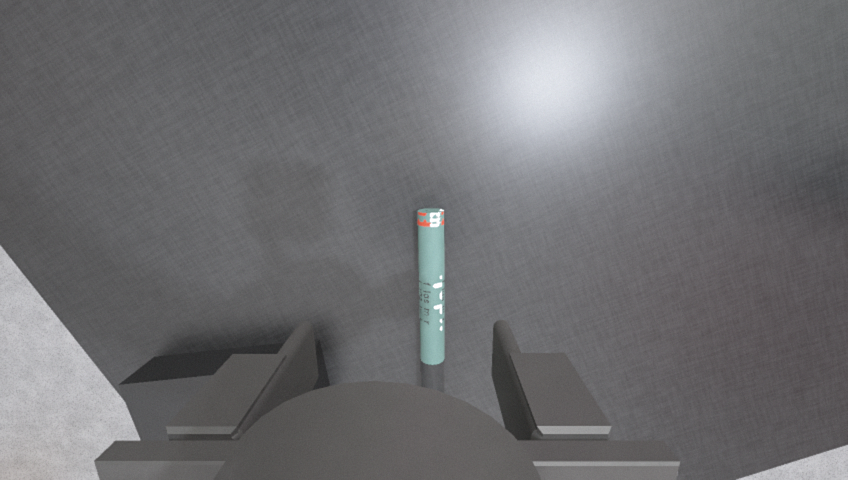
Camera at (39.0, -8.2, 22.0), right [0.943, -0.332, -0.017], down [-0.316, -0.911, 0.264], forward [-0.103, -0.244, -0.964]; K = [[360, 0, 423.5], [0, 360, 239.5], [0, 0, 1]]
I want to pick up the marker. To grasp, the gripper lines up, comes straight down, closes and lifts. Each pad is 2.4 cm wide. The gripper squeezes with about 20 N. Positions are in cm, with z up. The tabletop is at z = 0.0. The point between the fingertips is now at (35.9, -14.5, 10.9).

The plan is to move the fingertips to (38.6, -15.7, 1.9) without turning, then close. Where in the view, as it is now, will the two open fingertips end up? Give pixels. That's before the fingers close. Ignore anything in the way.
(413, 269) and (517, 268)

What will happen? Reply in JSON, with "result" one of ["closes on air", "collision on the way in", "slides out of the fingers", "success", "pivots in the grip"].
{"result": "closes on air"}
